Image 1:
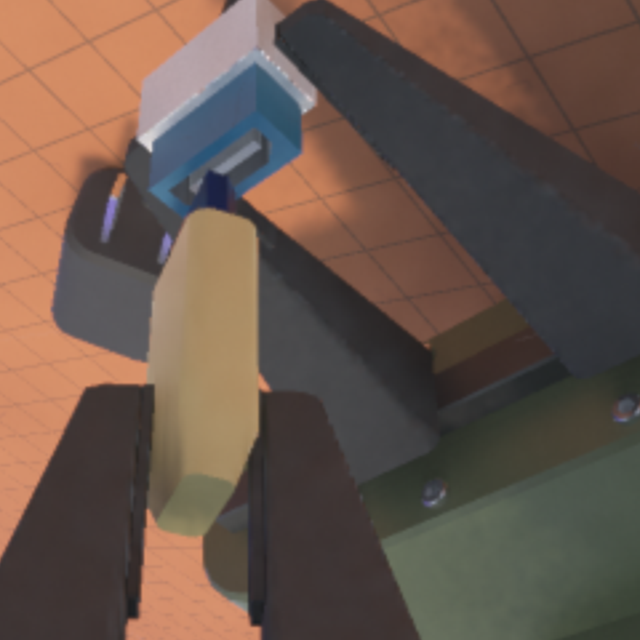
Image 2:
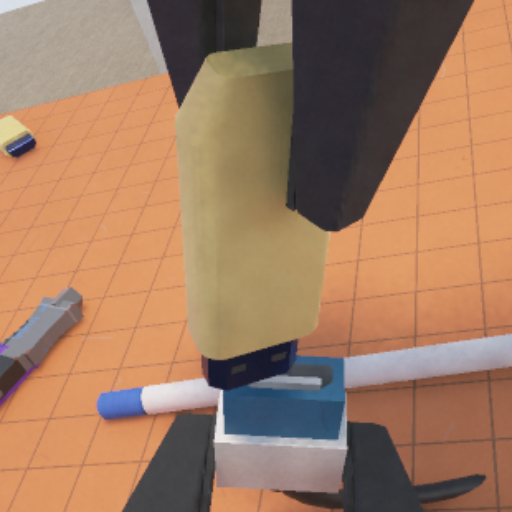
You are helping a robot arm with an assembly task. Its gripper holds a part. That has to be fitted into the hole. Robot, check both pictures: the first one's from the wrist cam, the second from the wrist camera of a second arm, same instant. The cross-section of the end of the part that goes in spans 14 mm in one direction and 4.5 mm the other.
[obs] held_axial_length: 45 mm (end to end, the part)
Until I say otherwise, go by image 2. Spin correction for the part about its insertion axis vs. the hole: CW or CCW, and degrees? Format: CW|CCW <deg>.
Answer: CW 27
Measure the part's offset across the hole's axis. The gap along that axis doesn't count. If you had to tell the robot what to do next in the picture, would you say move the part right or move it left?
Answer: I'd say move it right.
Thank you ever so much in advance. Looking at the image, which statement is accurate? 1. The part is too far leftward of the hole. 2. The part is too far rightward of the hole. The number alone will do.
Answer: 1
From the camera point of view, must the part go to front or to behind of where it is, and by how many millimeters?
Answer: To behind, 1.8 mm
